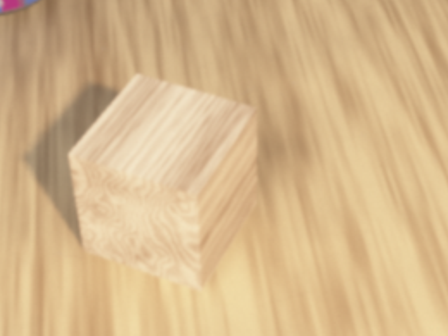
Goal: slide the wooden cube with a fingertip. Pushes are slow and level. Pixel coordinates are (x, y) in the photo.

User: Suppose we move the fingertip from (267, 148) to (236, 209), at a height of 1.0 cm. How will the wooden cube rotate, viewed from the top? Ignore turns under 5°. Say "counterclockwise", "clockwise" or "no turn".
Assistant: clockwise
